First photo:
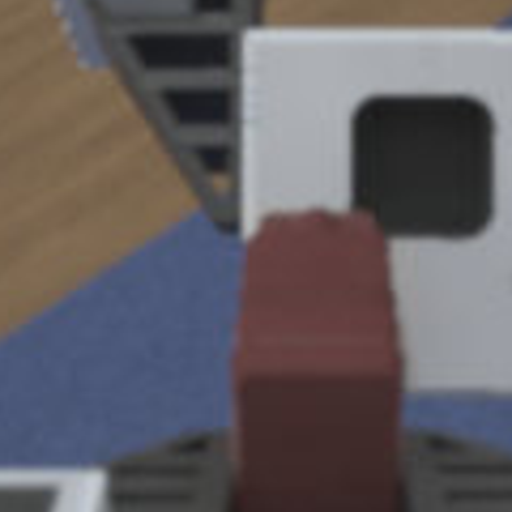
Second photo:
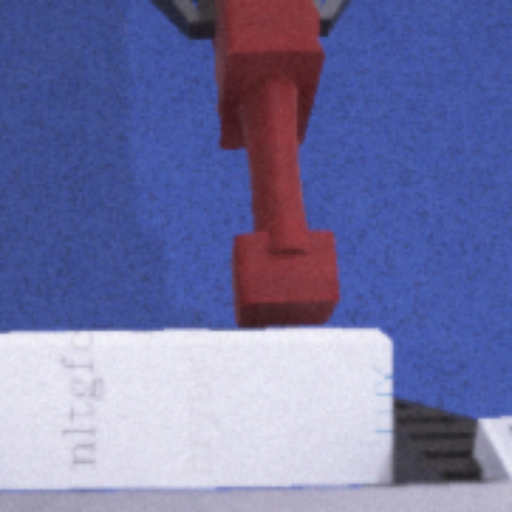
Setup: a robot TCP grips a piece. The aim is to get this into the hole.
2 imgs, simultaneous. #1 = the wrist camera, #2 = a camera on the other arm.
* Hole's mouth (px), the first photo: (422, 167)
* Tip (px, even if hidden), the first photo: (317, 264)
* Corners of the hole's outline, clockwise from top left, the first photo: (356, 100), (489, 101), (487, 233), (355, 232)
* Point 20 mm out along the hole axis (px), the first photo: (429, 175)
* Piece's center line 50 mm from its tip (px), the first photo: (318, 491)
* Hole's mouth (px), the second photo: (199, 330)
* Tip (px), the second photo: (286, 314)
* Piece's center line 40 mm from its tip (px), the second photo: (262, 43)
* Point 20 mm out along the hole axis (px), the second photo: (197, 160)
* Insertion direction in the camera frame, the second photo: [0.01, 1.00, 0.04]
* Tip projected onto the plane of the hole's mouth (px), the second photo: (286, 329)
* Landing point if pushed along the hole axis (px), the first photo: (317, 262)
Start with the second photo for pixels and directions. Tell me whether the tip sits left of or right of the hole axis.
Right
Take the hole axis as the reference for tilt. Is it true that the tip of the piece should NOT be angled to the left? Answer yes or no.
no
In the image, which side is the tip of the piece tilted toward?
Right
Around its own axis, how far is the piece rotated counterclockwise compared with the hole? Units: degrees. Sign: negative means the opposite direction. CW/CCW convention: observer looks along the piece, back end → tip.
0
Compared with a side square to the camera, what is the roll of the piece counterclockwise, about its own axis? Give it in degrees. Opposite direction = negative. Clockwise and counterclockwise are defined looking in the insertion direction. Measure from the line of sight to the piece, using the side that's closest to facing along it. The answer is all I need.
7
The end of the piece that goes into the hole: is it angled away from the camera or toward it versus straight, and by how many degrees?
Toward the camera, 15°
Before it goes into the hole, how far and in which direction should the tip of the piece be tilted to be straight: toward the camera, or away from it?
15° away from the camera
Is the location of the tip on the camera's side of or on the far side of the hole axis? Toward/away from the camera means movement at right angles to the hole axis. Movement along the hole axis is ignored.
Far side
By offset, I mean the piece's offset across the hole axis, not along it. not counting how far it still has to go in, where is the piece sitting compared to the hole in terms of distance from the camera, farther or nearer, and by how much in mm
farther, 11 mm
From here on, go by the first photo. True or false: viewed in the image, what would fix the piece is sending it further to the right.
True
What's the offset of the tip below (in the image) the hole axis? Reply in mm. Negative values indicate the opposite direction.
10
